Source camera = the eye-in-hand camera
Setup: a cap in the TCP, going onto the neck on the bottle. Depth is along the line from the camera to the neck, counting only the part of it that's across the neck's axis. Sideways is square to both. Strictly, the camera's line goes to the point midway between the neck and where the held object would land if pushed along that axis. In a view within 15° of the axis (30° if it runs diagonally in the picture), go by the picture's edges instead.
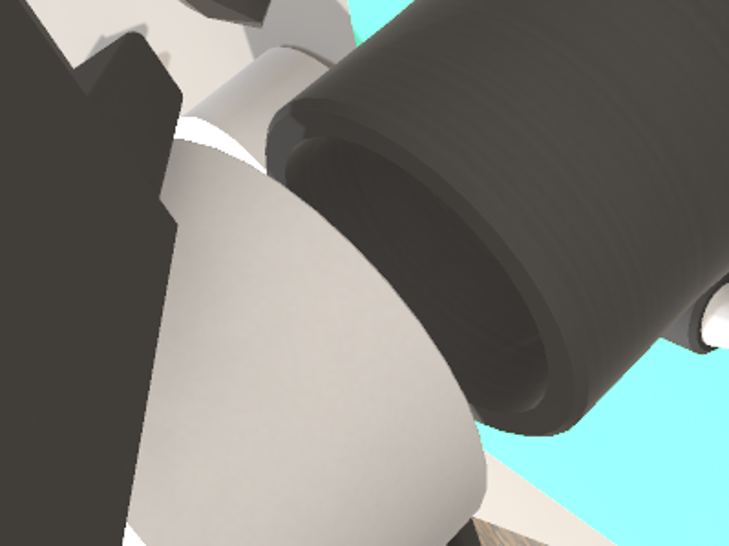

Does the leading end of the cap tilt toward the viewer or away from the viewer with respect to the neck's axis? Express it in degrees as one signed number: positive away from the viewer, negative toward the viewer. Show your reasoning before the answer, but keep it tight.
If it were straight, the cap would be seen about 72° from end-on
It's seen about 68° from end-on
Its tail end leans 72 - 68 = 4° toward the viewer, so its leading end points away from the viewer
=> 4
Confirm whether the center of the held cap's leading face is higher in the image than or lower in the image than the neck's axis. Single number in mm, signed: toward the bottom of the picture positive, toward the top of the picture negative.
-3.3
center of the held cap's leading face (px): [293, 337]
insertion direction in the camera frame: [0.72, -0.61, 0.33]
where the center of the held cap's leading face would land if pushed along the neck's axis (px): [386, 255]
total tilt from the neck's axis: 4°
